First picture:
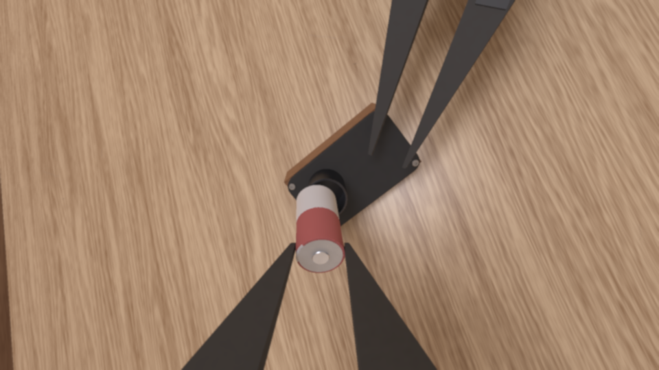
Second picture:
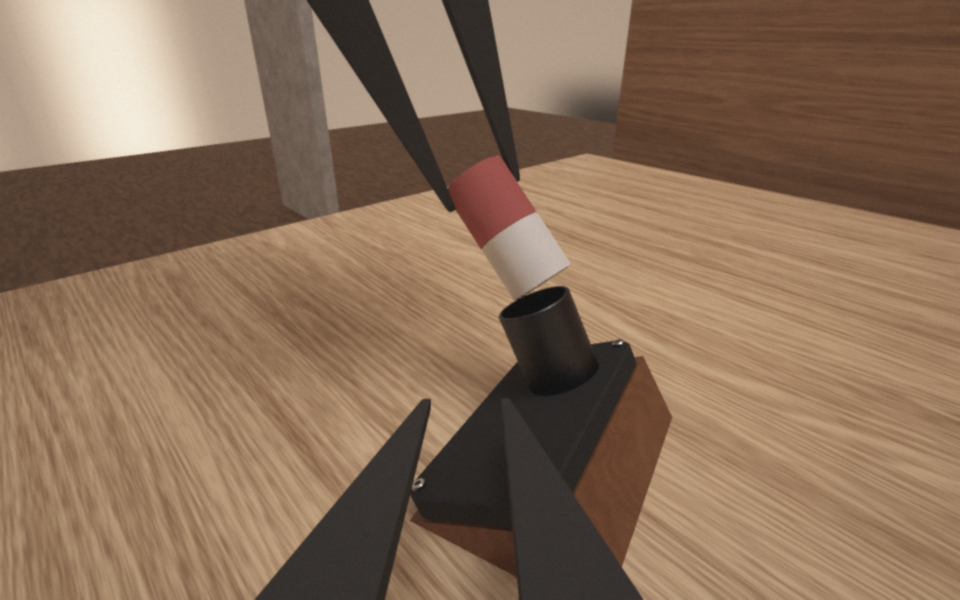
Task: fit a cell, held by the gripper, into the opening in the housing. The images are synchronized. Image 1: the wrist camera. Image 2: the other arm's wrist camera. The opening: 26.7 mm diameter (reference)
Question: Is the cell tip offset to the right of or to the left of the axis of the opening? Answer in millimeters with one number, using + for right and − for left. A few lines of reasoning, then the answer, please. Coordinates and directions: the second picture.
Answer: Tip at (542, 283), opening at (533, 302)
Gap along the axis ≈ 4.9 mm
Pushed straight in, it lands at (547, 294)
Its miss has a component of 16.2 px right
Scale that way ≈ 2.6 px/mm
Offset = 16.2 / 2.6 = 6.2 mm
Final answer: +6.2
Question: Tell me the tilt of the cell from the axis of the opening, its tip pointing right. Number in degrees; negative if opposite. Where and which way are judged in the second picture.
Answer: +10
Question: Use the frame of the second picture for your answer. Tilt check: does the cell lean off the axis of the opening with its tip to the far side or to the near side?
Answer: near side
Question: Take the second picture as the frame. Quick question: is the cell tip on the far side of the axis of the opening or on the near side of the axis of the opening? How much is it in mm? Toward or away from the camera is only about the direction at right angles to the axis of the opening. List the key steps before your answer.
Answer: The second picture: tip at (542, 283), opening at (533, 302)
The first picture: tip at (316, 201), opening at (326, 199)
Let g be the gap along the axis, d the offset away from the second picture's camera, and s the offset to the right in the second picture
s ≈ 6.2 mm
In the second picture it looks 5.2 mm out along the axis: 0.96 g + 0.27 d = 5.2
In the first picture it looks 1.5 mm out along the axis: 0.3 g + 0.91 d - 0.27 s = 1.5
Solving: g = 4.9 mm, d = 1.9 mm
Final answer: 1.9 mm to the far side
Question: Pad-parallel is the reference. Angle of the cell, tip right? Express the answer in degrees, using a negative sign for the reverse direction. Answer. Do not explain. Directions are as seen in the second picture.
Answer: +5
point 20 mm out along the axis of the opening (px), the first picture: (325, 209)
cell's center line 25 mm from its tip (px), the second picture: (507, 229)
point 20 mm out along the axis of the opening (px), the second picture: (513, 255)
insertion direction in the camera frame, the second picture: [0.40, 0.89, 0.23]
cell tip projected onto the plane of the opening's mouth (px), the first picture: (316, 199)
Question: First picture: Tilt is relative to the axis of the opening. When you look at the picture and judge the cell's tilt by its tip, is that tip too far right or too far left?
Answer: The tip is too far left.
